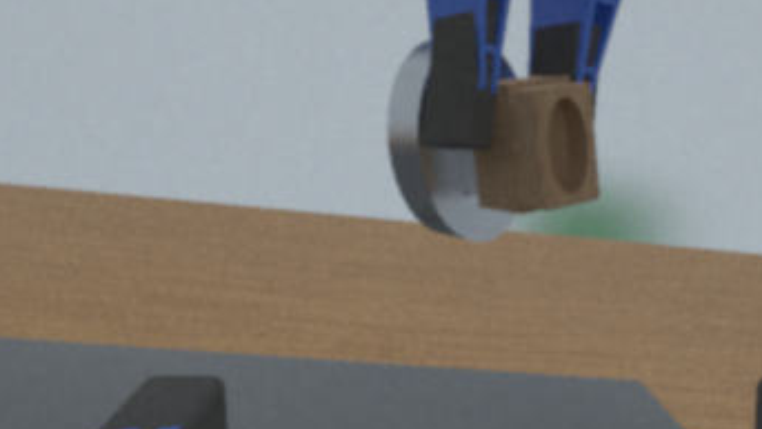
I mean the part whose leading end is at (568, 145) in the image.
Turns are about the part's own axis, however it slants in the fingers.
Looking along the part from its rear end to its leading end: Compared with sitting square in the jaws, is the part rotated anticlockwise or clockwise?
Clockwise
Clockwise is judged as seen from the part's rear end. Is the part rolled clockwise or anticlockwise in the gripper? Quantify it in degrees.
Clockwise, 15 deg
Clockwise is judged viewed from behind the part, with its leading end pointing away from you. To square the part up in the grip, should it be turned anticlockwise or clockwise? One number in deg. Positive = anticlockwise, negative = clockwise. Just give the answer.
15
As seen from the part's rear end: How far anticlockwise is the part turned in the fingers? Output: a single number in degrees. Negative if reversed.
-15
